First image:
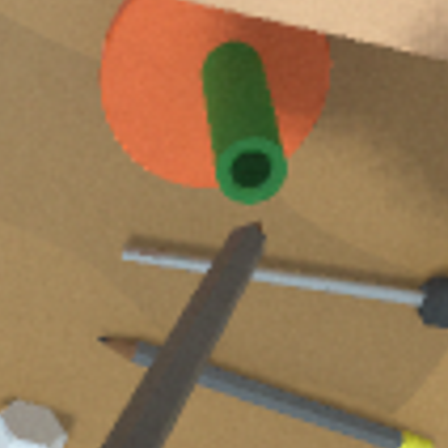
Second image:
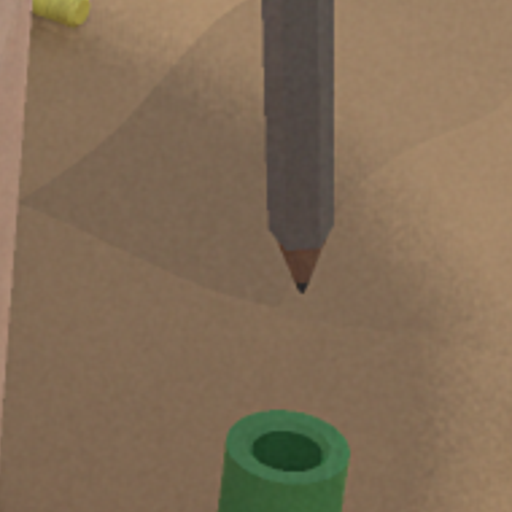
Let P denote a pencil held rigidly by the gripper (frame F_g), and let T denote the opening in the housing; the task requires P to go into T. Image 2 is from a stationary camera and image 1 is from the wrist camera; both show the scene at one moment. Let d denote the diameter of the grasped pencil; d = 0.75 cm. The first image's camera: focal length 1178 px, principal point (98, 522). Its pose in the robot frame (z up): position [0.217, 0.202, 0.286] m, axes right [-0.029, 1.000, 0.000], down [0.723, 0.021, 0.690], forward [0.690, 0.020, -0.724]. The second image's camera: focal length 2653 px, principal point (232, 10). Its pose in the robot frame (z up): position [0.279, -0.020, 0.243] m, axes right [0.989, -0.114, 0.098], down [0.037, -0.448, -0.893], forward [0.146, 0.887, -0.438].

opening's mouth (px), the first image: (251, 171)
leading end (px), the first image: (258, 222)
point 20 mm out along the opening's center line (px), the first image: (261, 220)
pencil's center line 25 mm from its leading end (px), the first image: (232, 269)
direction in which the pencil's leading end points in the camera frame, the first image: [0.30, -0.53, 0.79]
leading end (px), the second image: (302, 291)
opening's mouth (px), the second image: (287, 446)
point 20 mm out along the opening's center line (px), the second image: (306, 305)
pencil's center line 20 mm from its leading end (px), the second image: (300, 175)
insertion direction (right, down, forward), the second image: [-0.10, 0.89, 0.44]
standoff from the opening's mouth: 22.5 mm
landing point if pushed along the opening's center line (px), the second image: (281, 450)
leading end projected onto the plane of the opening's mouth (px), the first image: (248, 167)
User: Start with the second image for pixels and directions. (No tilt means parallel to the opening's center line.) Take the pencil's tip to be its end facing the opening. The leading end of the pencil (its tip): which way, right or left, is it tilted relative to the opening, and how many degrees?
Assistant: Right, 5°
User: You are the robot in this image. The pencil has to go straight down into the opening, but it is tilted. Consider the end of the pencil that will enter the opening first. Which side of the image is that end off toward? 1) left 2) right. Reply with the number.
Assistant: 2
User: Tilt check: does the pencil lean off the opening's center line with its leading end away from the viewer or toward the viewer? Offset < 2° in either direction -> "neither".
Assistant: away
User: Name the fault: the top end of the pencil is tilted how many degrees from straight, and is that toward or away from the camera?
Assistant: 19 degrees toward the camera
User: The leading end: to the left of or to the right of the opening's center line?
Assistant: left
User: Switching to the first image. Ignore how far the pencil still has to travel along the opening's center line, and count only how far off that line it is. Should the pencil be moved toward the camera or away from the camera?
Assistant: away from the camera
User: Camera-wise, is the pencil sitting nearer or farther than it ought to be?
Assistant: nearer
